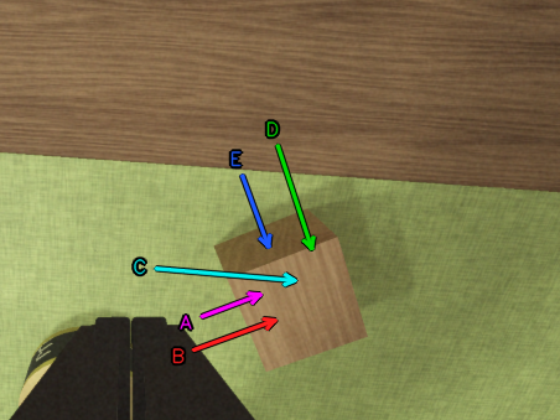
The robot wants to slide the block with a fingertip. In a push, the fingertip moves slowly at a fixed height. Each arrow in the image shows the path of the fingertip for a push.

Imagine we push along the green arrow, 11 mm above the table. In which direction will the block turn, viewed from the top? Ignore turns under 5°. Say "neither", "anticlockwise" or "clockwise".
clockwise

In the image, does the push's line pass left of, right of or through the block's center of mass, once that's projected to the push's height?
Right of it

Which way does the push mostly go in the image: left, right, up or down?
down

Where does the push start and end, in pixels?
From (277, 145) to (311, 248)
